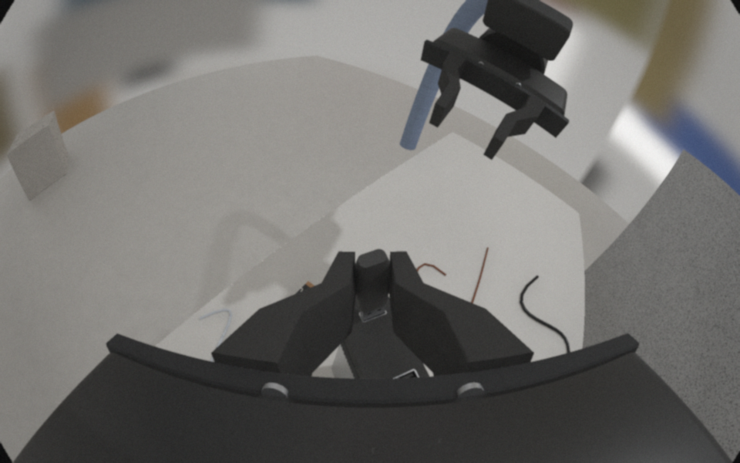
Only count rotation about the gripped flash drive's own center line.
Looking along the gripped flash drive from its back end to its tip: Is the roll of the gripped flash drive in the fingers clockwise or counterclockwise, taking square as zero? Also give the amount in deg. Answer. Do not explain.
23° counterclockwise
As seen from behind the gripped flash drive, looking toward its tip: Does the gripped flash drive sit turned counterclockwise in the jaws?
Yes
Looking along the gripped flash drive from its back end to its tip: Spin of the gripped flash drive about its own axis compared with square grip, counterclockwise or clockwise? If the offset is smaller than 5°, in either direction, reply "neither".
Counterclockwise
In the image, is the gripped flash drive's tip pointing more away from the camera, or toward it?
Away
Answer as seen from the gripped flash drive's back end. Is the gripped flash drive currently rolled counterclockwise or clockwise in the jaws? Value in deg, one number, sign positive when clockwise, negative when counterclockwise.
-23
